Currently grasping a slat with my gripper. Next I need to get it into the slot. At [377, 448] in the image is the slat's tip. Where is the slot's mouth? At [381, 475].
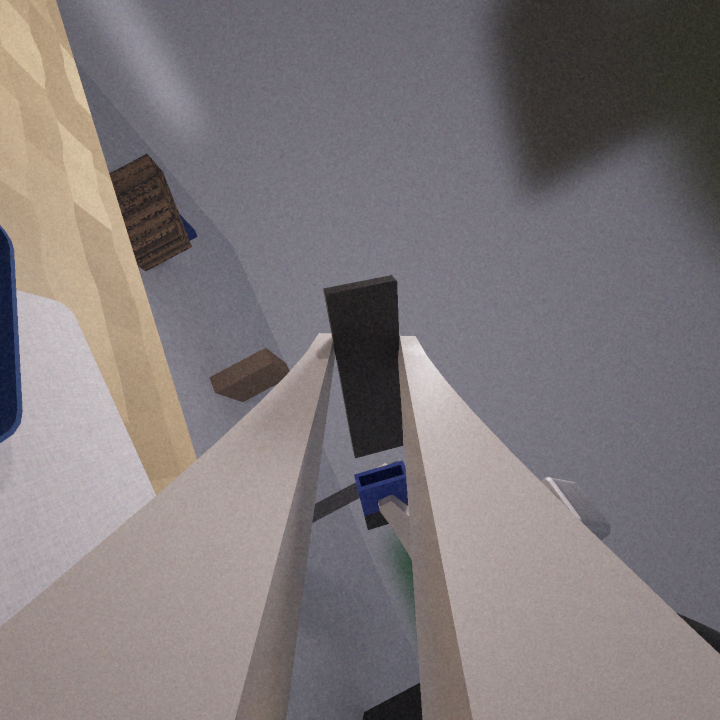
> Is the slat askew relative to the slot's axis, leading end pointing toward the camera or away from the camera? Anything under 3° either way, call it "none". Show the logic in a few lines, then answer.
Leading end at [377, 448]
50 mm back along its center line: [365, 334]
If it were straight, that would be at [366, 350]
The difference has a component of 17.4 px away from the camera
At about 2.49 px/mm, that's 17.4 / 2.49 = 7.0 mm
Its back end leans asin(7.0 / 50) = 8° that way, so its leading end points toward the camera
=> toward

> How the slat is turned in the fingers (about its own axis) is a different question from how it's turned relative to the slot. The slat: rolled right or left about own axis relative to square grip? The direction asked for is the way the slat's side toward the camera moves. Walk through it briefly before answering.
Across its leading end, its midline runs from [353, 454] to [401, 441]
Square in the fingers, that would run from [353, 448] to [402, 447]
So it's rolled about 16° right
=> right

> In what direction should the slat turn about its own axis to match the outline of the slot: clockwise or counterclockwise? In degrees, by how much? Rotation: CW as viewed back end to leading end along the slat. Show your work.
Across its leading end, its midline runs from [353, 454] to [401, 441]
Matched to the slot, that would run from [353, 454] to [401, 441]
So it's rolled about 0°
=> 0°

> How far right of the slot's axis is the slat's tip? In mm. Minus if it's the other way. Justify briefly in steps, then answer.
Leading end at [377, 448], slot at [381, 475]
Gap along the axis ≈ 22.6 mm
Pushed straight in, it lands at [381, 475]
Its miss has a component of 0.1 px right
Scale that way ≈ 2.4 px/mm
Offset = 0.1 / 2.4 = 0.0 mm
=> 0.0
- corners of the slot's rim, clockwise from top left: [358, 476], [400, 464], [404, 474], [361, 486]
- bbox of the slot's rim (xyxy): [358, 464, 404, 486]
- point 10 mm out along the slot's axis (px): [379, 464]
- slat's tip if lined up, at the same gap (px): [377, 447]
